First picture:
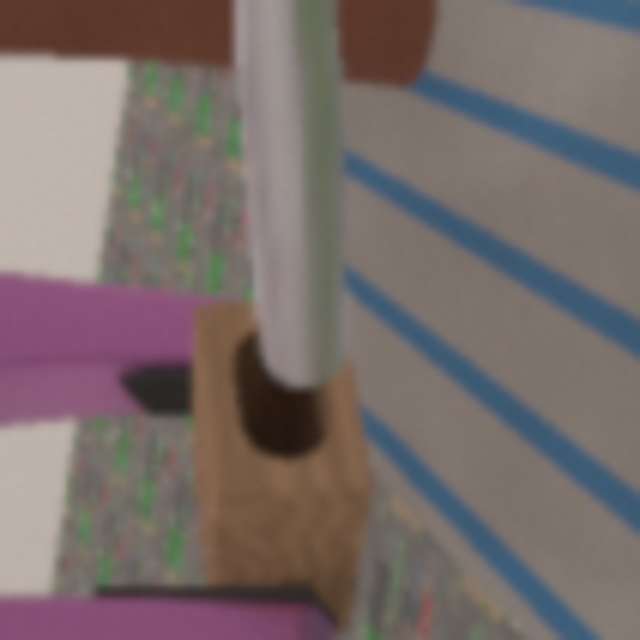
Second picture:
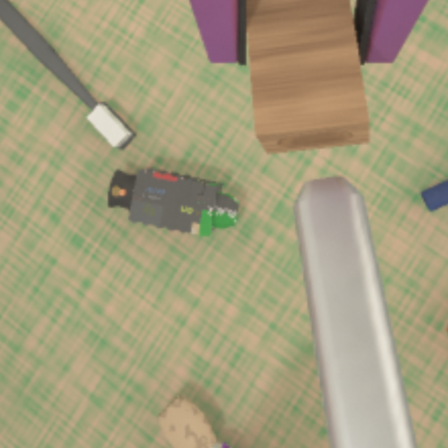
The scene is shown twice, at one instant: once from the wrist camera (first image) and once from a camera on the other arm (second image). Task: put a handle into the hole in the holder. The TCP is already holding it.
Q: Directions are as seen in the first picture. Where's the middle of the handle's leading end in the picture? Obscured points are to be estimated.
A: [301, 346]

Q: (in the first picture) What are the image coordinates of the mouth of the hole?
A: [280, 391]

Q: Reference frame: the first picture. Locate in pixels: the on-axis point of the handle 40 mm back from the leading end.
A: [288, 86]

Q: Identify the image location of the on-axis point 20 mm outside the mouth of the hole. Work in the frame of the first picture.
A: [289, 288]

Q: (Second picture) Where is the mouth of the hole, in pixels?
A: [314, 139]

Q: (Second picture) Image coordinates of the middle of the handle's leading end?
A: [324, 181]

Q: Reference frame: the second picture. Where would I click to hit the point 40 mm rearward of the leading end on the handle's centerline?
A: [369, 429]

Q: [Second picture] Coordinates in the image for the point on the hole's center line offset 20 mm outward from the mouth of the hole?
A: [328, 248]

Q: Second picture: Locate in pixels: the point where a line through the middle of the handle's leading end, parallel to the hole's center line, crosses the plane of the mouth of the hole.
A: [318, 141]

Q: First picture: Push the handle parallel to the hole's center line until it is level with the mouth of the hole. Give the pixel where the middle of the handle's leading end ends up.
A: [297, 384]

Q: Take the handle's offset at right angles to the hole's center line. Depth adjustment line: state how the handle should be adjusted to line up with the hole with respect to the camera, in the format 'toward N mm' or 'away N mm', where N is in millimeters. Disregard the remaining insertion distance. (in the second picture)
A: toward 1.8 mm

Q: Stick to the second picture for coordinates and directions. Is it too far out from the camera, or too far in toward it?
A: Too far out from the camera, 1.8 mm.

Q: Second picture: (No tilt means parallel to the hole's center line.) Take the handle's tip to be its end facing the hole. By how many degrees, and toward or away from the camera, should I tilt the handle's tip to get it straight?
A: 4 degrees, toward the camera.

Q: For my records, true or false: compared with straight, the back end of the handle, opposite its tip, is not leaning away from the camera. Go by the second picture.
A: True

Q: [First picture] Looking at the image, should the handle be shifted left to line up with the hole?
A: Yes

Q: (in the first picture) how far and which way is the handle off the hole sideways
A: 1.7 mm right
